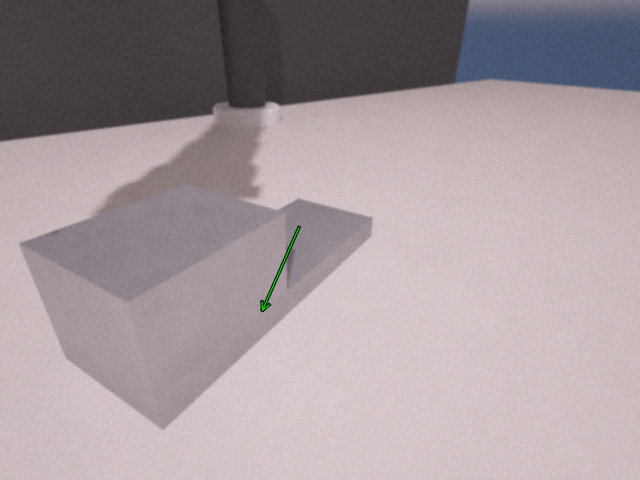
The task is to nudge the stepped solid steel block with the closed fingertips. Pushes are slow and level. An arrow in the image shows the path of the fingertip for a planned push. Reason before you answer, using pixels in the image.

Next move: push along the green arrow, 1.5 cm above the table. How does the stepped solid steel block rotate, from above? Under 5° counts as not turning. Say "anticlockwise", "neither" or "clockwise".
Center of mass: (216, 271)
Path: (299, 227) to (262, 310)
Looking along the push, its line passes 2.3 cm left of the center of mass.
Pushing on the left turns it clockwise.
Answer: clockwise
